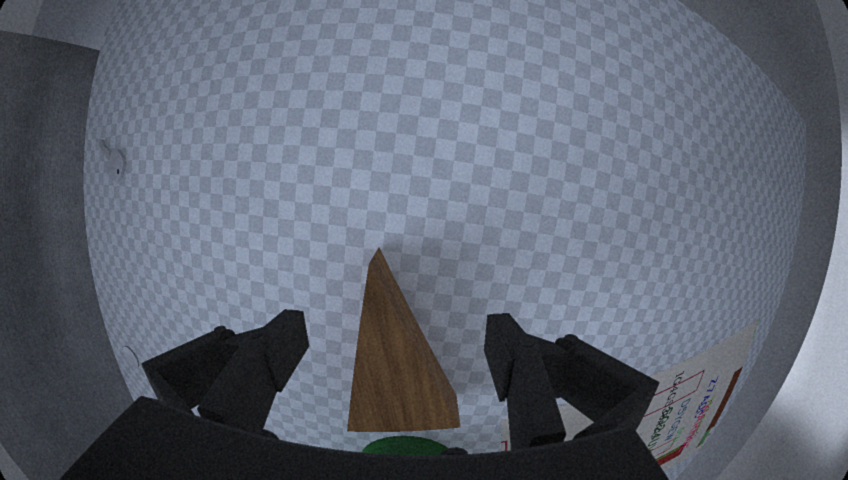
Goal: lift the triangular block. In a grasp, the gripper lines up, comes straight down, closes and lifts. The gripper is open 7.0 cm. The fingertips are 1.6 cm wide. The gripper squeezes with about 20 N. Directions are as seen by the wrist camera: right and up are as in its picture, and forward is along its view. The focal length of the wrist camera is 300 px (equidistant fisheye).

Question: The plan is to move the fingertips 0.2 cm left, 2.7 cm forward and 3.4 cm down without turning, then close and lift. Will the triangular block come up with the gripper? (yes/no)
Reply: yes
